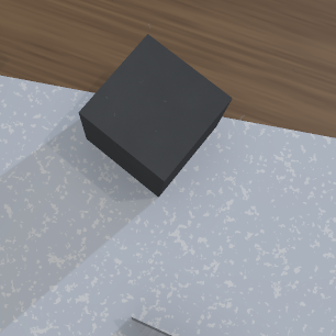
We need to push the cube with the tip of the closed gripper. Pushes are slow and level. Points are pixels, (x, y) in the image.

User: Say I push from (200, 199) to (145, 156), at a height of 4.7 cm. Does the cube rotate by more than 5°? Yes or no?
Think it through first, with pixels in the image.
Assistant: In the image, it goes mostly left.
The center of mass is at (153, 120). Projected to the push's height, it's at (154, 111).
The push's line passes below the center of mass.
Pushing left, below the center of mass, turns it clockwise.
Answer: Yes
